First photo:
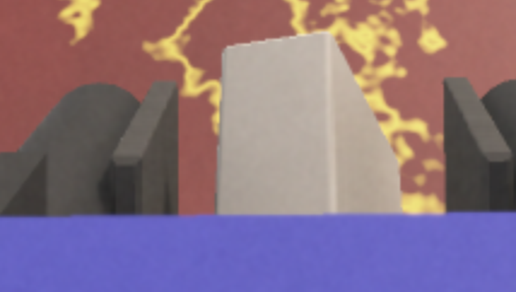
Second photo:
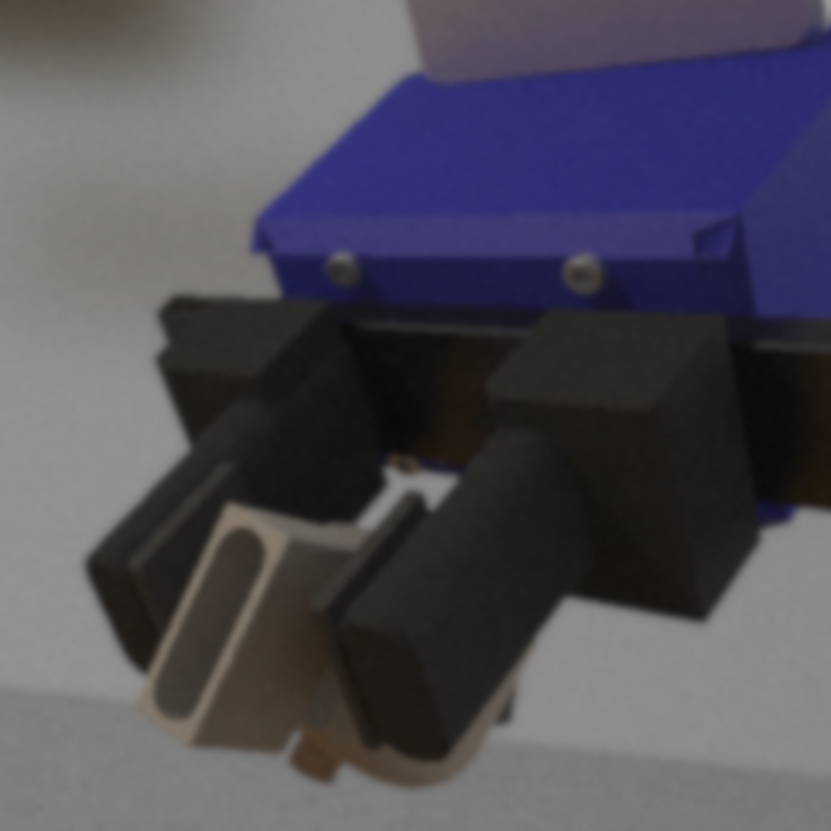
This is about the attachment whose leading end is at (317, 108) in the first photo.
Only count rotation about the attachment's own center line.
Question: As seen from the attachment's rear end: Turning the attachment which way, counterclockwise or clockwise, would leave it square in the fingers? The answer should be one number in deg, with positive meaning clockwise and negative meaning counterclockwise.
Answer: 15
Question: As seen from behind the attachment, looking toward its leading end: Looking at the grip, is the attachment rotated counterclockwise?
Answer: yes
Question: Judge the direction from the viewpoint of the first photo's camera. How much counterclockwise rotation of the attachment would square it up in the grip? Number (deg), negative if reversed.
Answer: -15
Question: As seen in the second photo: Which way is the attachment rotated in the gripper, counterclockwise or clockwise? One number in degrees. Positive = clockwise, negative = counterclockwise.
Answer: 15
